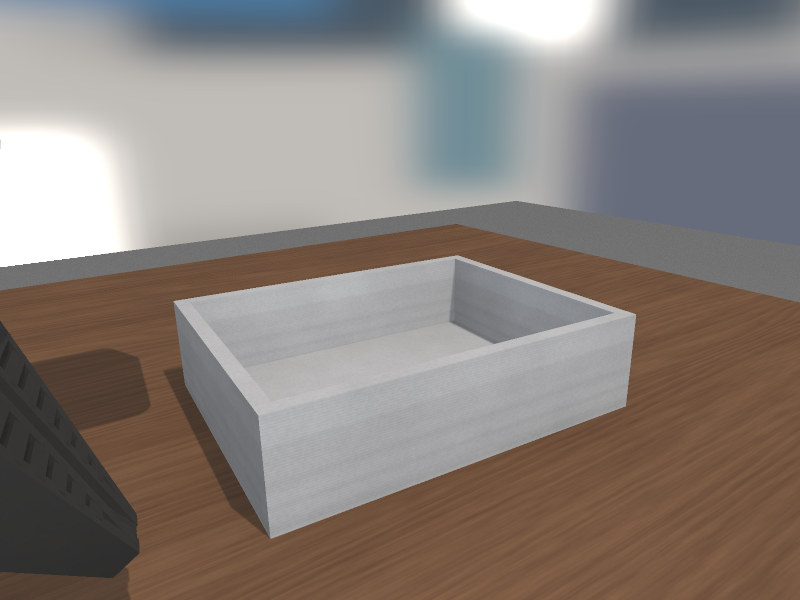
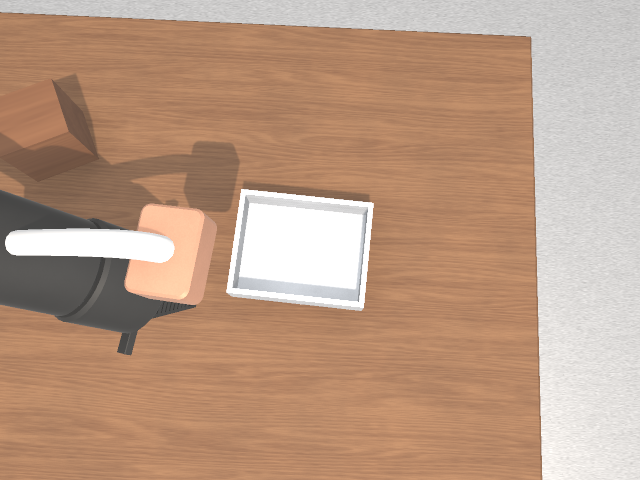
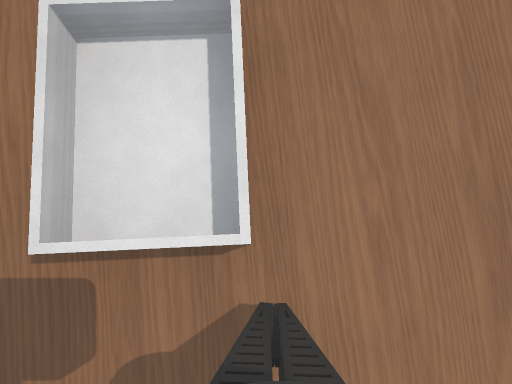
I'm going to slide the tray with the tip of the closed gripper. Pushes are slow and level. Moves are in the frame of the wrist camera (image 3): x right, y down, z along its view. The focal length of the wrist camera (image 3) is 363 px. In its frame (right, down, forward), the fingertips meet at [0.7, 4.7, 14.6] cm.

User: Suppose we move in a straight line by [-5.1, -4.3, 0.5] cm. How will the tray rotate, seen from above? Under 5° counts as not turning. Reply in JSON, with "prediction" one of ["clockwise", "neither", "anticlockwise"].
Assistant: {"prediction": "clockwise"}
